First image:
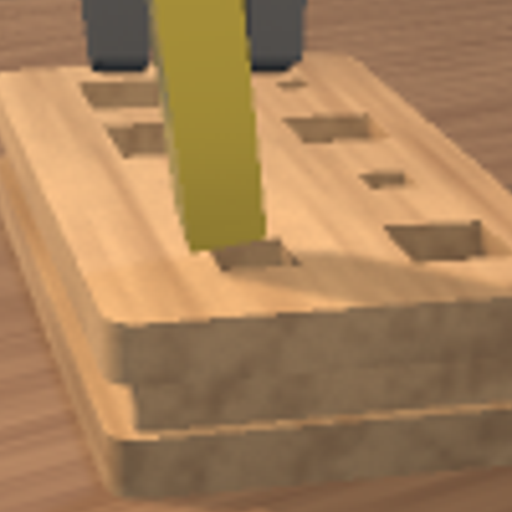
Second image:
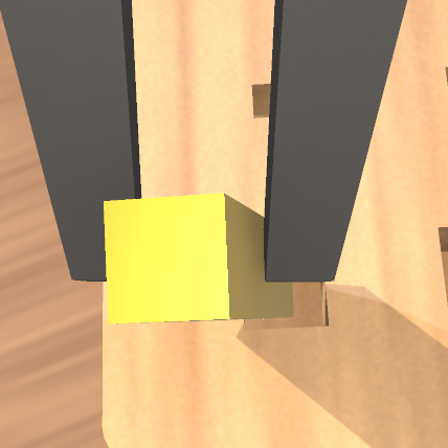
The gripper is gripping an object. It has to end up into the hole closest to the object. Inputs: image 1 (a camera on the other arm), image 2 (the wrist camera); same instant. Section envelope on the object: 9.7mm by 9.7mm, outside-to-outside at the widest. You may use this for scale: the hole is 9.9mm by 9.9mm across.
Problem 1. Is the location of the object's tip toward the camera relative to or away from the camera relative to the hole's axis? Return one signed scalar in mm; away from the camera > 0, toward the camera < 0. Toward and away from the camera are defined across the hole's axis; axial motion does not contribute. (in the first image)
-1.0
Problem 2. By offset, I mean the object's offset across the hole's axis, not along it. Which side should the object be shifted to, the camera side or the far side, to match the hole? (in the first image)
The far side, 1.0 mm.
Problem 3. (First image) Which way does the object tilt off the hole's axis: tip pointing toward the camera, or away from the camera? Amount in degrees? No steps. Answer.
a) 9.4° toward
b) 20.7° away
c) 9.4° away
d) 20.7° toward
b
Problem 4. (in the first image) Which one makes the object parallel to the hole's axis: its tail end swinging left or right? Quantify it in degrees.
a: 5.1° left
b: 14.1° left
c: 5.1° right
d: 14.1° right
c
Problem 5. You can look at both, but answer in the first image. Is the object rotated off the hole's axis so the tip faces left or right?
right
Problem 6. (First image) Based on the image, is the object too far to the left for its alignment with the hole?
Yes
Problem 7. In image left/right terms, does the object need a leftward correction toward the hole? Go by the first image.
No
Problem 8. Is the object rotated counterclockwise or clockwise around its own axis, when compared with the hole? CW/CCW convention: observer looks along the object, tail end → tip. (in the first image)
clockwise
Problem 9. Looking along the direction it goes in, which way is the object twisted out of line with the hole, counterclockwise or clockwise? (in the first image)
It's twisted 2.0° clockwise out of line.
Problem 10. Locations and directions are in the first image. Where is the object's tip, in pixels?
[220, 221]
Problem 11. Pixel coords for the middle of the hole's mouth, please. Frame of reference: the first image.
[251, 254]
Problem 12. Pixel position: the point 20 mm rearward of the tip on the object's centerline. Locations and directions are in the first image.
[204, 90]
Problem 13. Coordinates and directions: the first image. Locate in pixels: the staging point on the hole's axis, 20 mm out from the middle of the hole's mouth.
[252, 99]
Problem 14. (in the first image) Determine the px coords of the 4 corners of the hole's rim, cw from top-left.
[204, 243], [280, 238], [300, 265], [221, 270]
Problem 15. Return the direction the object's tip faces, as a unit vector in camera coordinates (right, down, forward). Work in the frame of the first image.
[0.15, 0.64, 0.75]
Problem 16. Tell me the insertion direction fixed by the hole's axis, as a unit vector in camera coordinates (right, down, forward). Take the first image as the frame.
[0.03, 0.87, 0.49]
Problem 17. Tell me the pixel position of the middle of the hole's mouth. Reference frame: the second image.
[284, 288]
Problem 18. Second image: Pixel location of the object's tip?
[250, 276]
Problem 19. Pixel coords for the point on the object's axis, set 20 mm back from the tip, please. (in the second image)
[215, 269]
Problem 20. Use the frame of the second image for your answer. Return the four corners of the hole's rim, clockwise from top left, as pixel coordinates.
[240, 252], [322, 248], [329, 326], [244, 330]
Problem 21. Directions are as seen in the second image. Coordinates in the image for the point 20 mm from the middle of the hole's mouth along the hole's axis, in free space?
[287, 217]
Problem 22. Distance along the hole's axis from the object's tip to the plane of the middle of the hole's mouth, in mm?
4.6 mm
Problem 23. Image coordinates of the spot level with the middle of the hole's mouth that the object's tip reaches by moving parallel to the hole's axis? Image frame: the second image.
[250, 291]
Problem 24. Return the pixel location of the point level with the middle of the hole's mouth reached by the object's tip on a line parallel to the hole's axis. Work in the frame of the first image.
[220, 256]
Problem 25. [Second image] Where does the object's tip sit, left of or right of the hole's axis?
left
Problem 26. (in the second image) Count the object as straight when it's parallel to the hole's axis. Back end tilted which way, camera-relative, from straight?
Toward the camera.
